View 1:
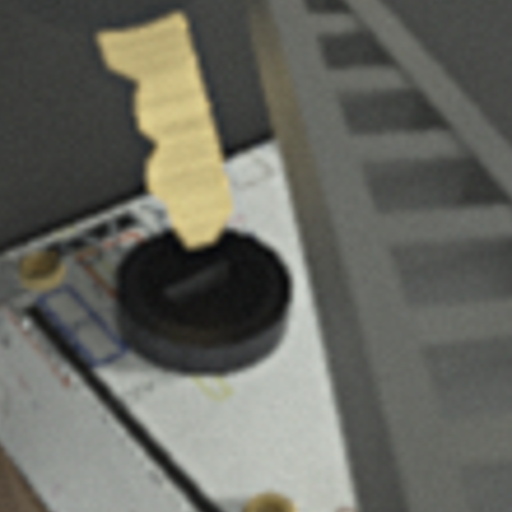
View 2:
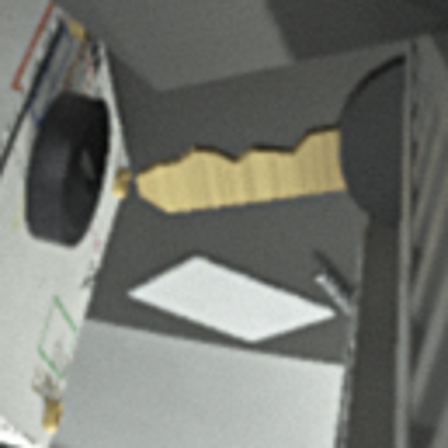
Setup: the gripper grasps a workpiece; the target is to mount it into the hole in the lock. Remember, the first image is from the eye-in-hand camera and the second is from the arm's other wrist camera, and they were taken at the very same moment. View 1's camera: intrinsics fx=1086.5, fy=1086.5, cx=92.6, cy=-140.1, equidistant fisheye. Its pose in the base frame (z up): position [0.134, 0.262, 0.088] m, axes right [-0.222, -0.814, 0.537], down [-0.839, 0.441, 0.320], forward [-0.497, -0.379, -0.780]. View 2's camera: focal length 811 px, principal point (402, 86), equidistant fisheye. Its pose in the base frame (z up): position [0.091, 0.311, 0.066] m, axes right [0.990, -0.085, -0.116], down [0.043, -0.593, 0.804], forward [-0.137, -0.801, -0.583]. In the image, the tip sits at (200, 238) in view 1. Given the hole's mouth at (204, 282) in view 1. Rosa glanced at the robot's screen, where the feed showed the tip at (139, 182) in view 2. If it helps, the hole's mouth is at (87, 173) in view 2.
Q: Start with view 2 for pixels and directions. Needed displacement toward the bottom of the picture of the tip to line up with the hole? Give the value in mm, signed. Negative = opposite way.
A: 0.4
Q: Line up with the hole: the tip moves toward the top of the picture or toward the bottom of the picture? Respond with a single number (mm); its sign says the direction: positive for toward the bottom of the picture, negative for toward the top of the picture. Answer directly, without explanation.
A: 0.4
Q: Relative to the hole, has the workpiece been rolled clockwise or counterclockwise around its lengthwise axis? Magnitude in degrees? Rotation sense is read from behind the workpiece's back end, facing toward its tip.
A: 32 degrees clockwise
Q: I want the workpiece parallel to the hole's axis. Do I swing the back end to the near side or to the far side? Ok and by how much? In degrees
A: 1 degree to the near side
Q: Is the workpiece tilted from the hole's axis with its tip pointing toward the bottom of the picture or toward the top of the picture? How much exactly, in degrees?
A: 19 degrees down
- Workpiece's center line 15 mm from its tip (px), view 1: (164, 112)
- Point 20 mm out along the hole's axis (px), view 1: (216, 134)
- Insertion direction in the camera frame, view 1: [0.00, 0.93, 0.38]
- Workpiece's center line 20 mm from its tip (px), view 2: (299, 161)
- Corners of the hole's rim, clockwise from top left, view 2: (85, 148), (95, 180), (89, 197), (79, 165)
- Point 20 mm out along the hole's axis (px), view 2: (241, 207)
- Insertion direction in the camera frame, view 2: [-0.98, -0.20, -0.08]
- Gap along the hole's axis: 7.0 mm
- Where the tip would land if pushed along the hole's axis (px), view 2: (86, 169)
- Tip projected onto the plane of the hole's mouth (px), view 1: (196, 286)
